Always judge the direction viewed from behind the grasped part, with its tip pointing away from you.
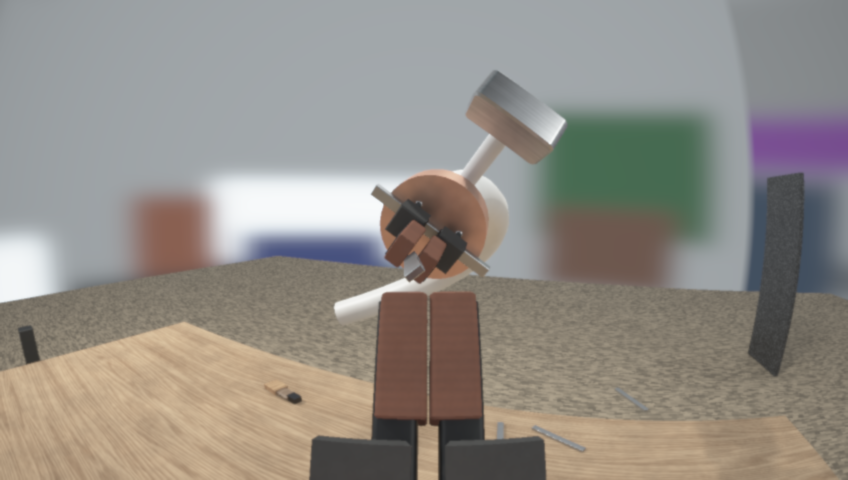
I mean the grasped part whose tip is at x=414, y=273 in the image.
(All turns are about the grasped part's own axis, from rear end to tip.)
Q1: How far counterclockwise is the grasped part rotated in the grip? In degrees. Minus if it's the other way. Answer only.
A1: 16
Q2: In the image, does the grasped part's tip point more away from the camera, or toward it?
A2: toward
